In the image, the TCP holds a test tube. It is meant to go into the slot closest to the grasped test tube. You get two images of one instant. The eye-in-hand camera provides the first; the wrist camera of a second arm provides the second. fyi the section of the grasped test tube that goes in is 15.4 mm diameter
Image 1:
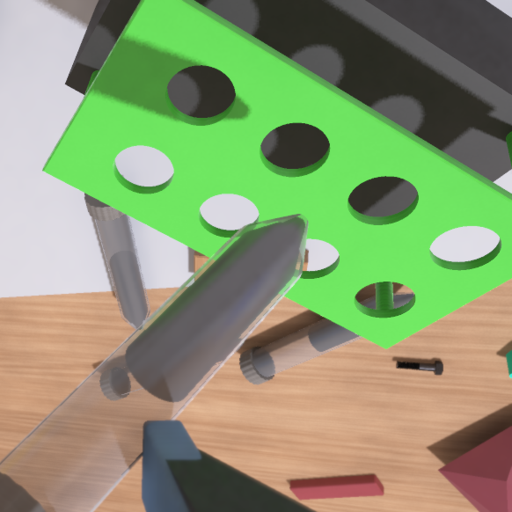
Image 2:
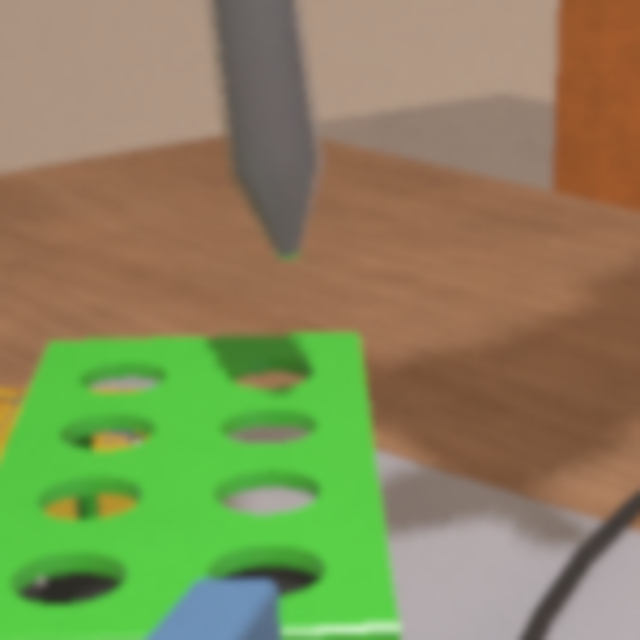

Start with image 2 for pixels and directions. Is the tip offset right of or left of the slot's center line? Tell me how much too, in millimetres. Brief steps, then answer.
Tip at (289, 257), slot at (269, 426)
Gap along the axis ≈ 28.0 mm
Pushed straight in, it lands at (294, 424)
Its miss has a component of 25.6 px right
Scale that way ≈ 6.1 px/mm
Offset = 25.6 / 6.1 = 4.2 mm
So: 4.2 mm right
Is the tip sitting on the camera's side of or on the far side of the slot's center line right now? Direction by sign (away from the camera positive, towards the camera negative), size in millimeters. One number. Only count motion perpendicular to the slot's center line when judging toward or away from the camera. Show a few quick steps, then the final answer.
Image 2: tip at (289, 257), slot at (269, 426)
Image 1: tip at (299, 221), slot at (294, 150)
Let g be the gap along the axis, d the offset away from image 2's camera, and s the offset to the right in image 2
s ≈ 4.2 mm
In image 2 it looks 26.3 mm out along the axis: 0.93 g + 0.36 d = 26.3
In image 1 it looks 2.1 mm across the axis (right is positive): -0.82 d + 0.58 s = 2.1
Solving: g = 28.1 mm, d = 0.4 mm
So: 0.4
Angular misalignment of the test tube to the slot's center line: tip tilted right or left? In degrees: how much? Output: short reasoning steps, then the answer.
Tip at (289, 257)
30 mm back along its center line: (263, 77)
If it were straight, that would be at (286, 68)
The difference has a component of 23.3 px left
At about 6.32 px/mm, that's 23.3 / 6.32 = 3.7 mm
Its rear end leans asin(3.7 / 30) = 7° that way, so its tip points right
So: 7° right
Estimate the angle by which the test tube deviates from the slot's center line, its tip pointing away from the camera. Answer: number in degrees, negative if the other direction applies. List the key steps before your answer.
If it were straight, the test tube would be seen about 75° from end-on
It's seen about 101° from end-on
Its rear end leans 101 - 75 = 26° away from the camera, so its tip points towards the camera
So: -26
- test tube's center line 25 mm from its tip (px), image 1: (237, 286)
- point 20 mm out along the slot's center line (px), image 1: (290, 208)
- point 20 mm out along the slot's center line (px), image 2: (264, 308)
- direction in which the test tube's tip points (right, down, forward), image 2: [0.19, 0.98, -0.08]
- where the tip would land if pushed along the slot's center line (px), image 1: (304, 138)
